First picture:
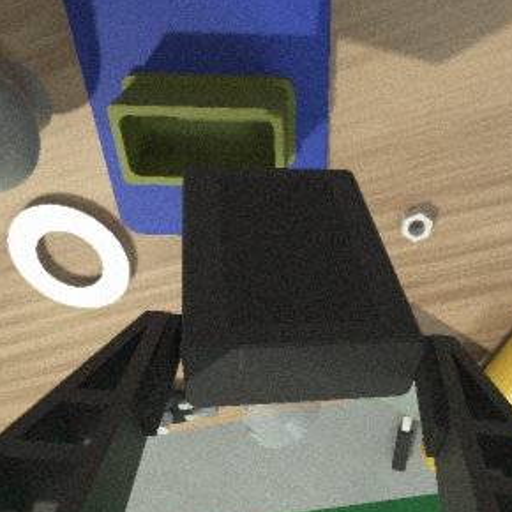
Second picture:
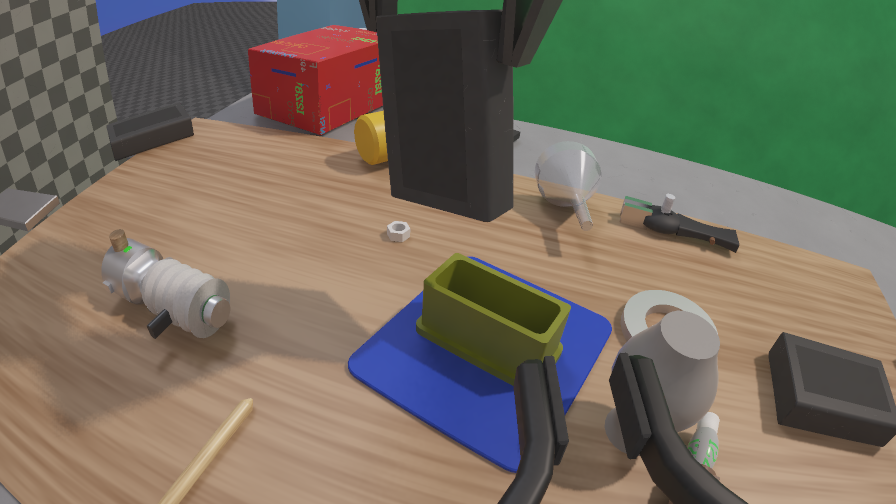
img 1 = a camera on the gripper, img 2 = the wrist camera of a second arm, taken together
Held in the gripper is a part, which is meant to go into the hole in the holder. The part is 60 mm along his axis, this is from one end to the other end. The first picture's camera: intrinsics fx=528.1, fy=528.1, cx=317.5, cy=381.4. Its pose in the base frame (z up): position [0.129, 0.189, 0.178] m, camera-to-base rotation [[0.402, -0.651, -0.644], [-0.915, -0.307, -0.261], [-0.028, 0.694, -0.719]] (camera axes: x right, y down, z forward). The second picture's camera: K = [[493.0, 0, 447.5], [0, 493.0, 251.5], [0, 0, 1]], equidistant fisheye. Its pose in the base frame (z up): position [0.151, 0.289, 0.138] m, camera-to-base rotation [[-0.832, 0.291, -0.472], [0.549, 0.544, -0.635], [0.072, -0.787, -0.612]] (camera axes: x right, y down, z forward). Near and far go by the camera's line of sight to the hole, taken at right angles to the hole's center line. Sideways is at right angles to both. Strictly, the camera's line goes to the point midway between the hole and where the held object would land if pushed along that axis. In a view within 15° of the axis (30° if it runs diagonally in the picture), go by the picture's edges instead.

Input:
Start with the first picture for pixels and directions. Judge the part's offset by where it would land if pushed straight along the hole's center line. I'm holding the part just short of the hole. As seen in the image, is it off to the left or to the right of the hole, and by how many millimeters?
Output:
To the right, 20.8 mm

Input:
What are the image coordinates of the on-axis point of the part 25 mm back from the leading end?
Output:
x=282, y=256

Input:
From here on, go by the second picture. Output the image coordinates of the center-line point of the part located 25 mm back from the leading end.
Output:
x=445, y=126

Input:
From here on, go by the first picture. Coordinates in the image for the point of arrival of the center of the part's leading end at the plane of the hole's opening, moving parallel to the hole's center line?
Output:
x=278, y=153

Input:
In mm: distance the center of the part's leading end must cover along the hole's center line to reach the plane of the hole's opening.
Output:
27.3 mm

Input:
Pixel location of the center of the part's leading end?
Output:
x=269, y=196

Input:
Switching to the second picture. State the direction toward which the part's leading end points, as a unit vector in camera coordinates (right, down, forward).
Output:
[0.05, 0.88, 0.47]

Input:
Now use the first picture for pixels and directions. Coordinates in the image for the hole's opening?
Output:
x=199, y=148

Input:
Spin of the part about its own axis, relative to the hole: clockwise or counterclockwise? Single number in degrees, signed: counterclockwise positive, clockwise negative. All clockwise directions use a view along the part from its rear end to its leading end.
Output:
-5

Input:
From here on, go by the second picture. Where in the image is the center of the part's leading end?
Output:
x=449, y=201

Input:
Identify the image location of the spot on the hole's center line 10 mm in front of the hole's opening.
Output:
x=501, y=271

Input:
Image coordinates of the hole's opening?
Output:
x=497, y=294

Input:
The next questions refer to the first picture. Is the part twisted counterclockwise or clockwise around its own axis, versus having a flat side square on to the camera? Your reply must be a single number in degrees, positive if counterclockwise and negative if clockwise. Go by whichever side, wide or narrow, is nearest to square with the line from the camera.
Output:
-13

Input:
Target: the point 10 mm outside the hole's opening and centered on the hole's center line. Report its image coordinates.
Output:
x=192, y=162

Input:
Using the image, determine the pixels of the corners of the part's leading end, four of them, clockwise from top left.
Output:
x=183, y=166, x=352, y=170, x=344, y=222, x=188, y=221

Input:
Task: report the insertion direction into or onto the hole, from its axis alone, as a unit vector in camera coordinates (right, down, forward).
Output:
[0.03, -0.69, 0.72]

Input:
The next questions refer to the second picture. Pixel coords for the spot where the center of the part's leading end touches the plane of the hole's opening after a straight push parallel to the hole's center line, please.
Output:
x=444, y=266

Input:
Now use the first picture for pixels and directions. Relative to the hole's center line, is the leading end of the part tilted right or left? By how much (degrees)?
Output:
12° left

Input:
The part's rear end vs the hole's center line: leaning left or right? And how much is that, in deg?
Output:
12° right

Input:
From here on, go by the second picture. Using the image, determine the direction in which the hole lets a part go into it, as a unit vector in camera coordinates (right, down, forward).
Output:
[-0.07, 0.79, 0.61]

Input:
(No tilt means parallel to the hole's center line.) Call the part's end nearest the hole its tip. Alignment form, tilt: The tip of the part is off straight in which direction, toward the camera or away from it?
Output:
The tip is off straight by 9° toward the camera.

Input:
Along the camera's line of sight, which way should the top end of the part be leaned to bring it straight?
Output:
Toward the camera
